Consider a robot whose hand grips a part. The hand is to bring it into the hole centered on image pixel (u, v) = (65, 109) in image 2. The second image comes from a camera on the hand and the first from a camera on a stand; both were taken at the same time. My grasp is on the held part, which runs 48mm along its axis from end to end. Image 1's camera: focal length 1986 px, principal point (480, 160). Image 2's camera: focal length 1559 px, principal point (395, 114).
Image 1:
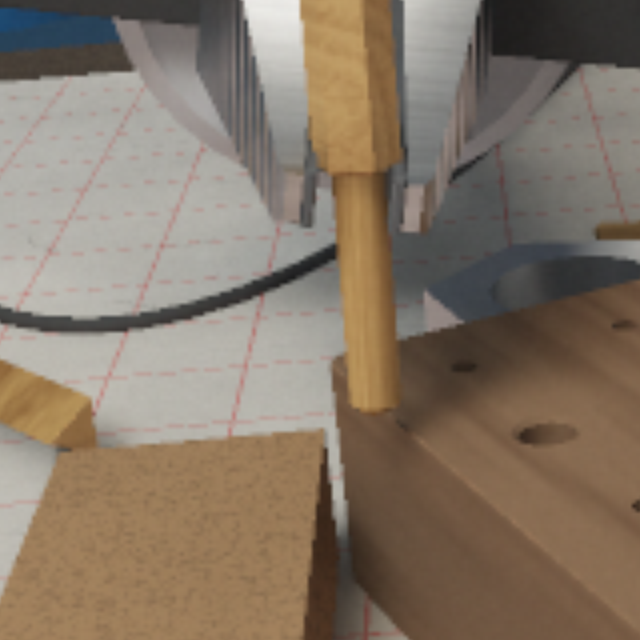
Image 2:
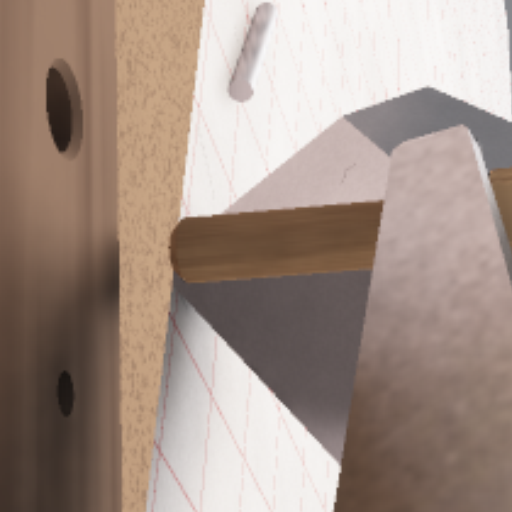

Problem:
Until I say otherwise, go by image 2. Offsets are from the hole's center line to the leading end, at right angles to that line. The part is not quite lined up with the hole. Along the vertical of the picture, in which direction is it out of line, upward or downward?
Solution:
Downward

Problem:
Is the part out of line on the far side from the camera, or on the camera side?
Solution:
On the far side from the camera, 13.4 mm.

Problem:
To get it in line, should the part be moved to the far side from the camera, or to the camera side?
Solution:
To the camera side, 13.4 mm.
